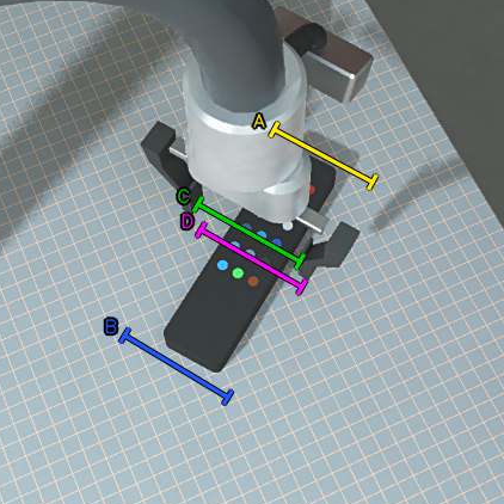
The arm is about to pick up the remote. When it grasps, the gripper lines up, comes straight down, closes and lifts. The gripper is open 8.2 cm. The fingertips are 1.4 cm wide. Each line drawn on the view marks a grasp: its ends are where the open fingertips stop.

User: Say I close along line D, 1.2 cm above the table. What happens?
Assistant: It's held firmly, and lifts cleanly.
